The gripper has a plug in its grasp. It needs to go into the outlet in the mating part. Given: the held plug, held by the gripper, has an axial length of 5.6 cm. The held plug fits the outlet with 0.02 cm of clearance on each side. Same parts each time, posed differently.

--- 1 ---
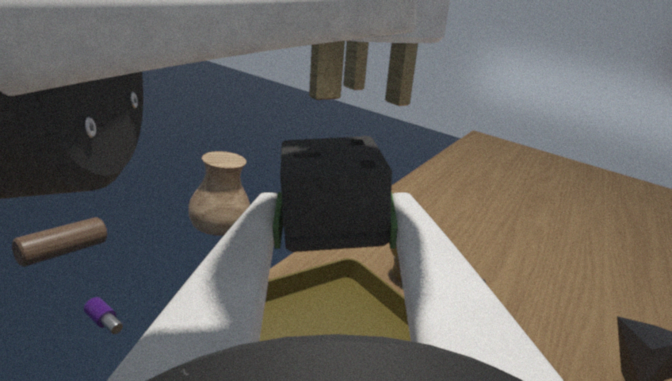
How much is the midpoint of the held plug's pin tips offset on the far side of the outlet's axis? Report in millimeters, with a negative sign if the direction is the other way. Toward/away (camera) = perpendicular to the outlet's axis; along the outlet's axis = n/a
-2.6
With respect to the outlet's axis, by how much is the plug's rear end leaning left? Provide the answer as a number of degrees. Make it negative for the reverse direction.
-5
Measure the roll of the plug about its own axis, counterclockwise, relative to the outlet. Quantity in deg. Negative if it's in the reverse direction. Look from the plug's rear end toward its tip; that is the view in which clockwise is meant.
26
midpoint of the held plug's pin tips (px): (347, 97)

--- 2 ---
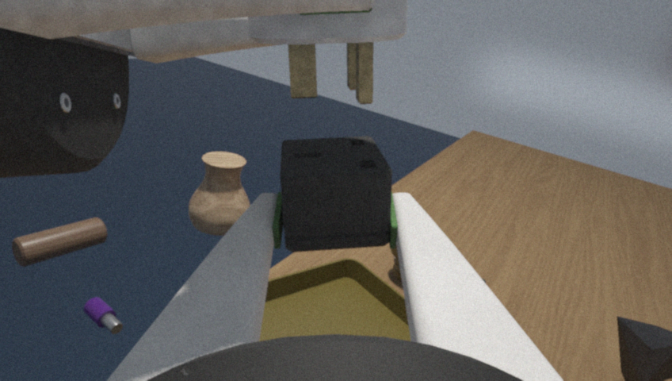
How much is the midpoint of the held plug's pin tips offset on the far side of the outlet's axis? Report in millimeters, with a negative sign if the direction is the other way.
7.3
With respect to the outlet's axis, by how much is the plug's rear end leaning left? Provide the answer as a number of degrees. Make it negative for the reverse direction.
0
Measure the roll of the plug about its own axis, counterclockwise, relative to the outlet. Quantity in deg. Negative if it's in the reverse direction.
0
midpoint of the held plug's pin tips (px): (328, 96)

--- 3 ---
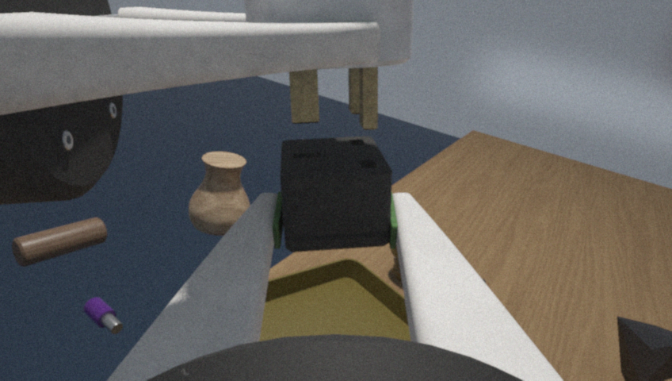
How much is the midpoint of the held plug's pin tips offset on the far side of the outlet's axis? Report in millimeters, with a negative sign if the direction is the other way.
0.0
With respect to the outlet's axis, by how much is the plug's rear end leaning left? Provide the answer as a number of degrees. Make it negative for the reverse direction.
0
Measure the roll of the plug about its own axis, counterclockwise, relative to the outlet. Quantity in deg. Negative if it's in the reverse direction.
1
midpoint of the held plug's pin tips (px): (330, 121)

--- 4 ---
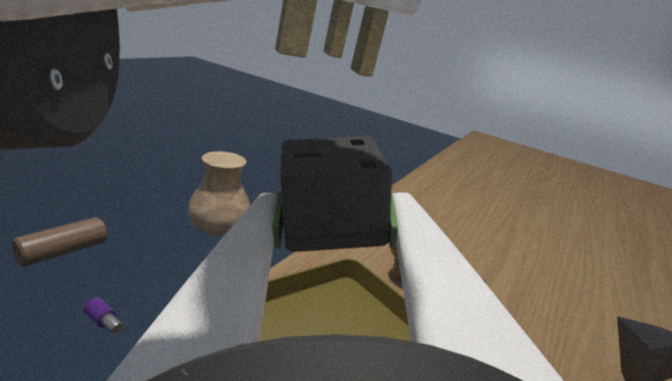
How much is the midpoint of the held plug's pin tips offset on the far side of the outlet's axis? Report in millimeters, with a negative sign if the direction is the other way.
-0.4
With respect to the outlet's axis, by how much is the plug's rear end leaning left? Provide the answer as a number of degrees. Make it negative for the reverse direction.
-14
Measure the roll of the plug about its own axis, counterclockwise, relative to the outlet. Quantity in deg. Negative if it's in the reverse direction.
17
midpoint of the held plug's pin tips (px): (315, 58)

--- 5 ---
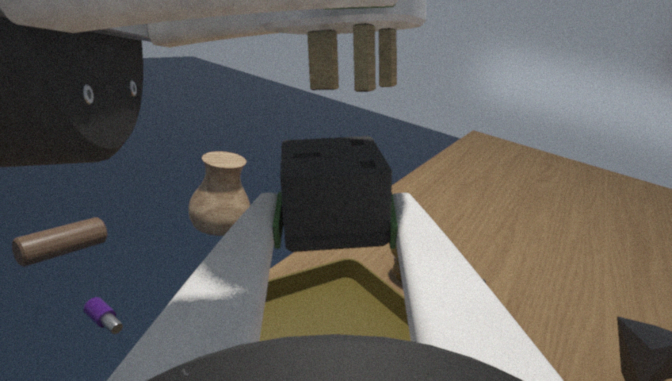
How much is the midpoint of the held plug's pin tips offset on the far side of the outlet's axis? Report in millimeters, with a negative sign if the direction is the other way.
4.7
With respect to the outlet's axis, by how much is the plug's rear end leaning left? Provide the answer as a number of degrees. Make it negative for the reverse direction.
1
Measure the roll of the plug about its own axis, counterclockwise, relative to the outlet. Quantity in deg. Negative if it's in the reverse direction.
-28
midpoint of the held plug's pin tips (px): (347, 89)

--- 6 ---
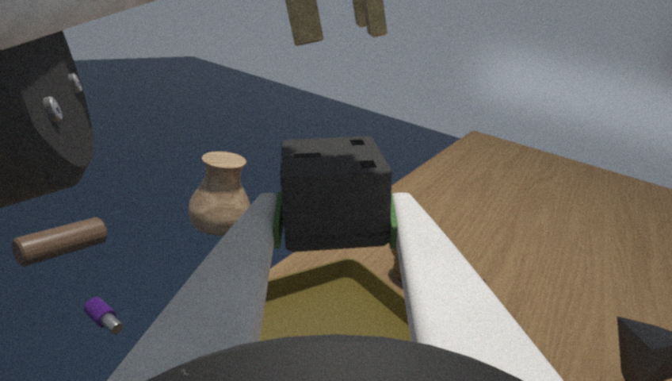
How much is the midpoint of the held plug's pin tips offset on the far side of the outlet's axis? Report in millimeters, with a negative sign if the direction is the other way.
-3.1
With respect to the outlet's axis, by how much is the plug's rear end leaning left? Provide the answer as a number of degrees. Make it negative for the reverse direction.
9
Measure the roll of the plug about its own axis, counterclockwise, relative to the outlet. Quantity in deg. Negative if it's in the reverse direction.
0
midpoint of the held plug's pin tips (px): (336, 37)

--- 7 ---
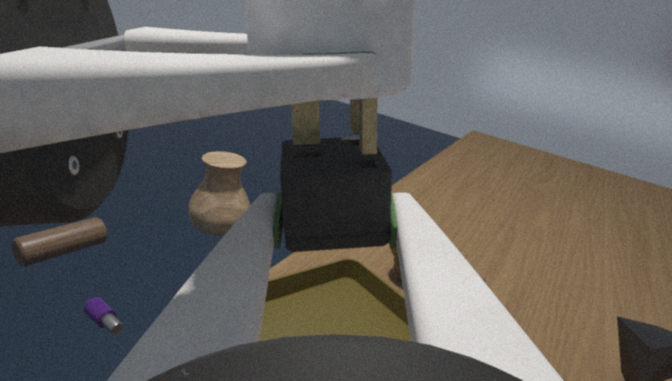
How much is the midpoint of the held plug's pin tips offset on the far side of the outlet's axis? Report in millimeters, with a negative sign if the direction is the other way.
0.0
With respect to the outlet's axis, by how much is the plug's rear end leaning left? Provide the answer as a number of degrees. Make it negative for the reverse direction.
0
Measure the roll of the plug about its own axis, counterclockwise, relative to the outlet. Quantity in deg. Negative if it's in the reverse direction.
0
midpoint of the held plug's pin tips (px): (331, 142)

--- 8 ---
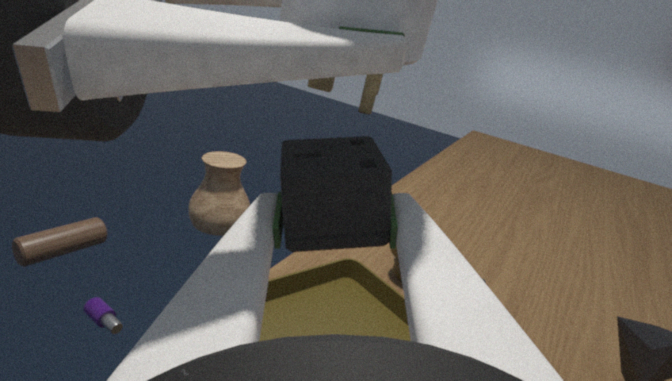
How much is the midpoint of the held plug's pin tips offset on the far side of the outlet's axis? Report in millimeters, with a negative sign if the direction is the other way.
19.0
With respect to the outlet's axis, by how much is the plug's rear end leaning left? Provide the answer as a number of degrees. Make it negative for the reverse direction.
-12
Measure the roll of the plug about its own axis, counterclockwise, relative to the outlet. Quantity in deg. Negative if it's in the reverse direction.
-15
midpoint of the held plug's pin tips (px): (341, 94)
